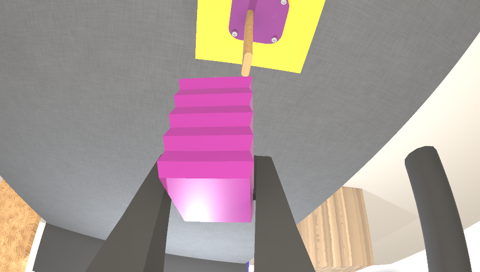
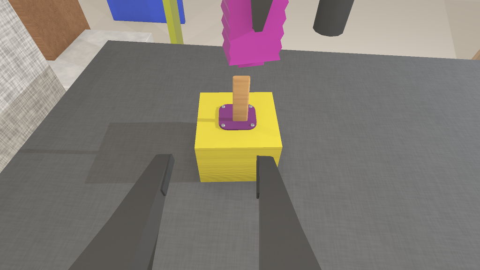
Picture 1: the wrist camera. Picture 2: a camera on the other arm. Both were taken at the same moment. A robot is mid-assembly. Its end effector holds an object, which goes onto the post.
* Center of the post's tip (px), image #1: [246, 65]
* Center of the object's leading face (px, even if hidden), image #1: [220, 97]
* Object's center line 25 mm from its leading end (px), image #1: [217, 132]
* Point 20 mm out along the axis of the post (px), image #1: [245, 86]
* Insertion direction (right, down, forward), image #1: [0.05, -0.78, 0.63]
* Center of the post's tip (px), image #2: [241, 77]
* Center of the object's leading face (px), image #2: [249, 63]
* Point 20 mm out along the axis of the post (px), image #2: [242, 59]
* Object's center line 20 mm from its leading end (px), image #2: [250, 42]
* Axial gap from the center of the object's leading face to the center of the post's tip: 24.1 mm
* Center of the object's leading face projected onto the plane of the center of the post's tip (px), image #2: [248, 84]
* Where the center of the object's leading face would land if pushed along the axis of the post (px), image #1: [224, 70]

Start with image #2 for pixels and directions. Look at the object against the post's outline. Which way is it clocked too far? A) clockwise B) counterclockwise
B

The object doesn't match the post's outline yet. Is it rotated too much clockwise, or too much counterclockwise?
It's rotated too much counterclockwise.

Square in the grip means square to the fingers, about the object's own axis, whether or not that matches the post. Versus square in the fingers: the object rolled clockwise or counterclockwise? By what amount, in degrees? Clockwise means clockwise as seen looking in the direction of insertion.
0.6° counterclockwise

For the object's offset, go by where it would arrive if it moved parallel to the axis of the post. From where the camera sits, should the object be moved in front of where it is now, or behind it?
behind

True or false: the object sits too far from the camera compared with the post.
False

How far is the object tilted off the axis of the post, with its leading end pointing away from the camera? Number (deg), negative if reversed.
-1.5

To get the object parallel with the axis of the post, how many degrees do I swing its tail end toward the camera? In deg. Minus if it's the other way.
1.5

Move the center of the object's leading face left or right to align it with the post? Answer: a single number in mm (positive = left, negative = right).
7.2

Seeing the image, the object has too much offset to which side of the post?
The right

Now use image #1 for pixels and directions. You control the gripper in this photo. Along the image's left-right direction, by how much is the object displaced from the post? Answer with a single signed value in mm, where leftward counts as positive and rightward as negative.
+12.9 mm

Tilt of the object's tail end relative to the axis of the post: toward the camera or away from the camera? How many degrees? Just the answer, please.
0.6° toward
